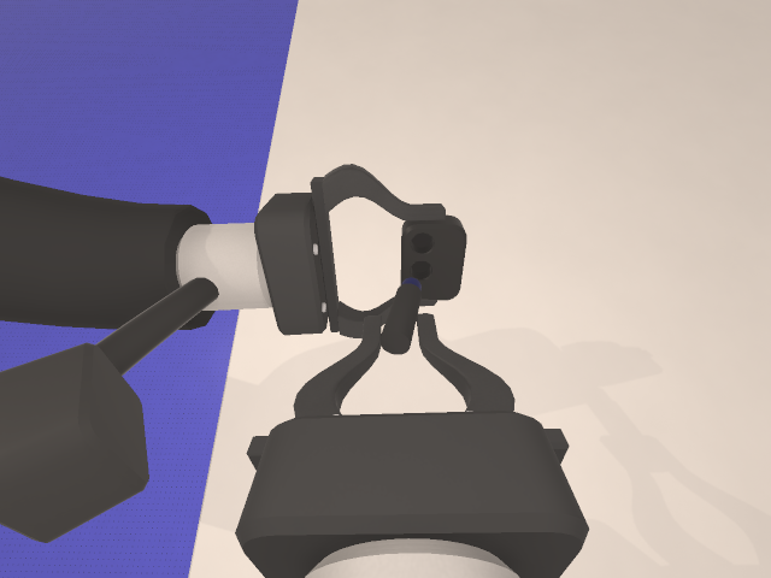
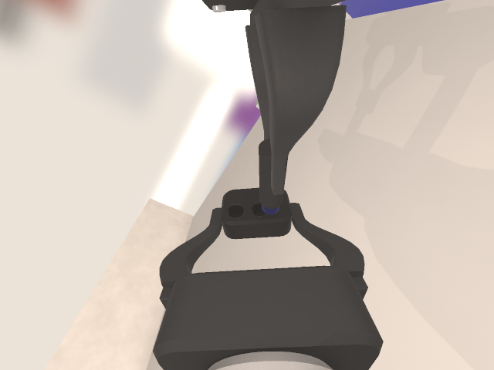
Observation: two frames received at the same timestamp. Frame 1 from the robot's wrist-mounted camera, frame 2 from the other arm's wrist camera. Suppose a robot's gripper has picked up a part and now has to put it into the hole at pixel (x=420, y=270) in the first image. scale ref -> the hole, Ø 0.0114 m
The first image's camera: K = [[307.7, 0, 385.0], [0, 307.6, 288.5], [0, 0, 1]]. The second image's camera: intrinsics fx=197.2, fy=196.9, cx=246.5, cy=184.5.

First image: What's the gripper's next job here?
Swing the part's tail end 10° right, pivoting on its leading end. Shift the part 5.5 mm right and 5.9 mm to the near side. Then slide it straight in.
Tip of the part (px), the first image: (411, 285)
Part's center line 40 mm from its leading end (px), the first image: (397, 333)
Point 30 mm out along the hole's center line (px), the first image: (423, 301)
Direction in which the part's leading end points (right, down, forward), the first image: [0.22, -0.53, 0.82]
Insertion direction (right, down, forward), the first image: [0.06, -0.53, 0.85]
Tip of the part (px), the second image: (270, 207)
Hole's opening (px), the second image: (260, 208)
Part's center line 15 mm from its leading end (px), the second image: (271, 192)
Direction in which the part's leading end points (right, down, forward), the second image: [0.06, 0.66, 0.75]
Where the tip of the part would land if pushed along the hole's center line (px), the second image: (270, 213)
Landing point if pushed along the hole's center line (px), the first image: (411, 280)

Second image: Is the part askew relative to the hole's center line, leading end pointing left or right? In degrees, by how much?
Left, 1°
